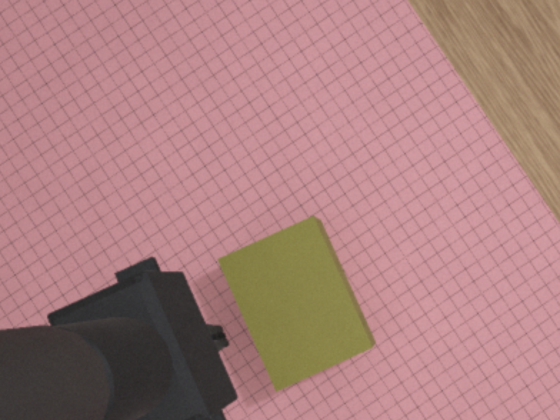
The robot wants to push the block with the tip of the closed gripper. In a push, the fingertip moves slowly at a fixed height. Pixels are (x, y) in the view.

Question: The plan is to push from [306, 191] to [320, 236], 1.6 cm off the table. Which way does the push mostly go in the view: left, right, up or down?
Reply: down

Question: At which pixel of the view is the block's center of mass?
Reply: [299, 302]

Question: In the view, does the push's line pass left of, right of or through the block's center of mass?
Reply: Right of it

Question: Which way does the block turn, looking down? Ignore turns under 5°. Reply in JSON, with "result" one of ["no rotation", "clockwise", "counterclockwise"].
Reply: {"result": "clockwise"}
